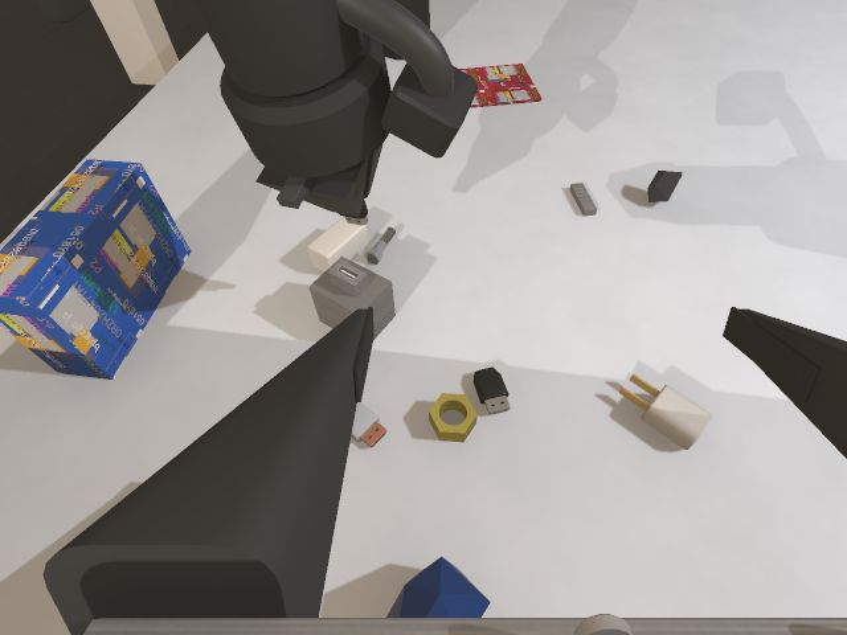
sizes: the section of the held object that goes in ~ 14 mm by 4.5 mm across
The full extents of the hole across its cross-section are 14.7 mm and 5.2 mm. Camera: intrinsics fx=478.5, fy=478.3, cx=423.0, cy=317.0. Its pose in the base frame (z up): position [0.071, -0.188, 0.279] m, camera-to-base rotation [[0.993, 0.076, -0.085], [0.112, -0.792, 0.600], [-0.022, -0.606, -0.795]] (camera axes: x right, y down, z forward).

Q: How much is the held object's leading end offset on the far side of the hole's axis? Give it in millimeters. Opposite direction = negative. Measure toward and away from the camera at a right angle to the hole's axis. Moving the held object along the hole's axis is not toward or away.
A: 10
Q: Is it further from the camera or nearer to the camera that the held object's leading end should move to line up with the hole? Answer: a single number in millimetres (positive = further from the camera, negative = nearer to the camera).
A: -10
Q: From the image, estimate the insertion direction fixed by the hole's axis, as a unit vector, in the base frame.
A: [0.00, 0.00, -1.00]
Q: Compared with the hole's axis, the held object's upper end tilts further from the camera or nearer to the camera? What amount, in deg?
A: 8.4 degrees nearer
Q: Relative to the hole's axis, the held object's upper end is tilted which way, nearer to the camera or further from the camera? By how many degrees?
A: 8.4 degrees nearer
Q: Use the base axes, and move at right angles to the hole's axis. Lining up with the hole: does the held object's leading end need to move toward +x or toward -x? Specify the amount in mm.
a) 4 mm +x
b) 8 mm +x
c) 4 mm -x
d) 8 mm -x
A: d
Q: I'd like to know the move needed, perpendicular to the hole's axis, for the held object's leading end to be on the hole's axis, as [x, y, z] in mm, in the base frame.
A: [-7.7, -13.0, 0.0]
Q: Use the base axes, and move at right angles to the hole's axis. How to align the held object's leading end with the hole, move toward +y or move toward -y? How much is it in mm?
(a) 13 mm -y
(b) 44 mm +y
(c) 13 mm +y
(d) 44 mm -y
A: a
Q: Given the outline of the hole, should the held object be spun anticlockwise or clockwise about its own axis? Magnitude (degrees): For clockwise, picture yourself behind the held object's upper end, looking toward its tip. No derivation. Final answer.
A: 15.6 degrees clockwise
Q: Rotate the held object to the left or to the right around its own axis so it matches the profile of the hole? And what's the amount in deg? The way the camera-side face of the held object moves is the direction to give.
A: 15.6 degrees left
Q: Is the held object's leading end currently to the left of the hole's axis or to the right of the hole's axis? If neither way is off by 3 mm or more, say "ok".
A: Right
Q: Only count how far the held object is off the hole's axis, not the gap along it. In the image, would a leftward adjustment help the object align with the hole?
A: Yes
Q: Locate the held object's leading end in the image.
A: [356, 221]
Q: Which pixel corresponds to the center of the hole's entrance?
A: [347, 272]
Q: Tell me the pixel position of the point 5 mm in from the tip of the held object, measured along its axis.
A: [354, 216]
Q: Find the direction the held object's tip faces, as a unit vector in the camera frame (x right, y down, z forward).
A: [0.11, 0.46, 0.88]
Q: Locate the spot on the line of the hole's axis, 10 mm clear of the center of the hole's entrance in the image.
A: [345, 262]
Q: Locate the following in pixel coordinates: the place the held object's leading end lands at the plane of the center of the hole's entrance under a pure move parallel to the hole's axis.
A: [363, 259]
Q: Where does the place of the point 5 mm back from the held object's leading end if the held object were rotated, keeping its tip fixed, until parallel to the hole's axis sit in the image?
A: [355, 215]
